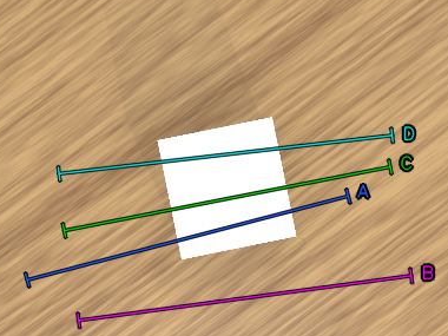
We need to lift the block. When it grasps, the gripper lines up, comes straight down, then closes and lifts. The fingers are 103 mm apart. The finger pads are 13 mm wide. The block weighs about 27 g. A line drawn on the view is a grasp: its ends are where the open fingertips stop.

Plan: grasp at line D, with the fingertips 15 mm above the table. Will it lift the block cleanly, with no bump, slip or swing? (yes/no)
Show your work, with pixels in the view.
Open fingertips: (59, 173) and (392, 135)
Way in: clear.
The fingers overlap it by 11 mm from their tips.
Width at the pads: 34 mm
Once gripped, the pads press on it head-on.
Weight: about 27 g
Center of mass: (225, 189), 12 mm horizontally from the middle of where it's gripped
The pads can hold that.
Answer: yes
